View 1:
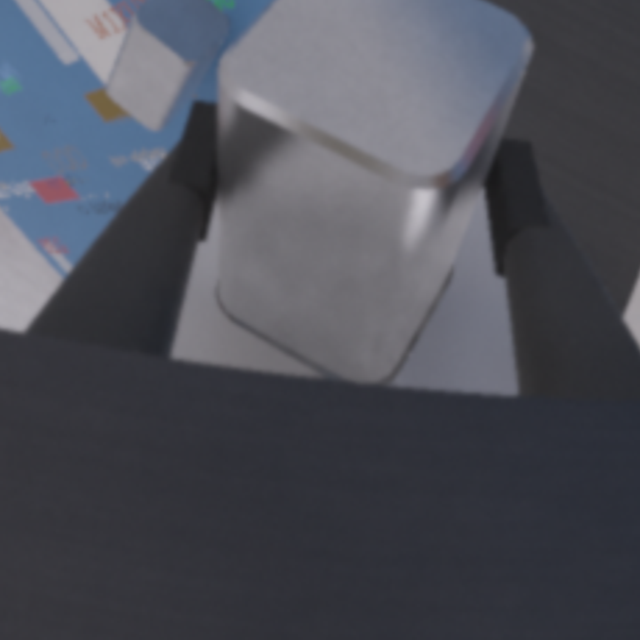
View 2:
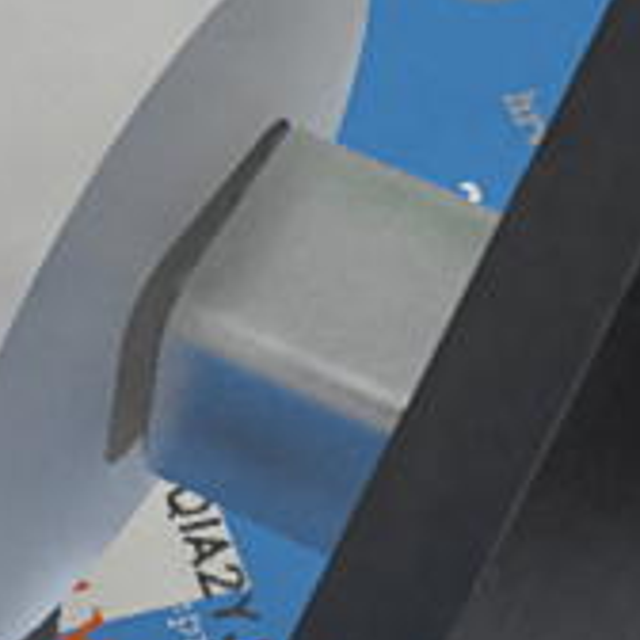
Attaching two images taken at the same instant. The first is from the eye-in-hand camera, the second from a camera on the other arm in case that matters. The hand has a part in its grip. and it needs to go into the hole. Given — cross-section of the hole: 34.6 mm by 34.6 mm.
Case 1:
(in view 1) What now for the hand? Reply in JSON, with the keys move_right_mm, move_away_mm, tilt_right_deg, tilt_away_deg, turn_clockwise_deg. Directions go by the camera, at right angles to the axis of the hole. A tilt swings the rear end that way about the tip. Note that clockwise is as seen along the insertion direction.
{"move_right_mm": 0.2, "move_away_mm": 0.7, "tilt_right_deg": 4, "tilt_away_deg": 0, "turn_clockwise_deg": 0}
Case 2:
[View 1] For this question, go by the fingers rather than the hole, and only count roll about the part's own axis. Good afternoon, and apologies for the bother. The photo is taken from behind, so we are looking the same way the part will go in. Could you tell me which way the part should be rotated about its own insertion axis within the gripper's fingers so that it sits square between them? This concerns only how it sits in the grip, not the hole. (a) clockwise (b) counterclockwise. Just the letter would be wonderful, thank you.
b
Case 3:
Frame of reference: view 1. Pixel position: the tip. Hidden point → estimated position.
(337, 277)
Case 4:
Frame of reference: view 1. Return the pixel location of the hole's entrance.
(338, 279)
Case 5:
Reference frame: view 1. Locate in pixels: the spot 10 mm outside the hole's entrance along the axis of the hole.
(348, 251)
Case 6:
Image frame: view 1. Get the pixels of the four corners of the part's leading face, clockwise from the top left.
(304, 177), (453, 252), (374, 389), (214, 301)
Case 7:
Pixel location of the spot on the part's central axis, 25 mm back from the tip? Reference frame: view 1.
(353, 198)
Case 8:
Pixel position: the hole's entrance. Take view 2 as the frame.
(196, 294)
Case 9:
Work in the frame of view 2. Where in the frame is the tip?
(211, 297)
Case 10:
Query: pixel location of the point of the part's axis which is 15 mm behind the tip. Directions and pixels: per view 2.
(335, 353)
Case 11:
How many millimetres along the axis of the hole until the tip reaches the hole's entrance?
1.8 mm
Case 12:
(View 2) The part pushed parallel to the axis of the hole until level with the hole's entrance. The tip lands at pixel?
(197, 289)
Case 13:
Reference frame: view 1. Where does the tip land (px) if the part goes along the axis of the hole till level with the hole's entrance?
(335, 282)
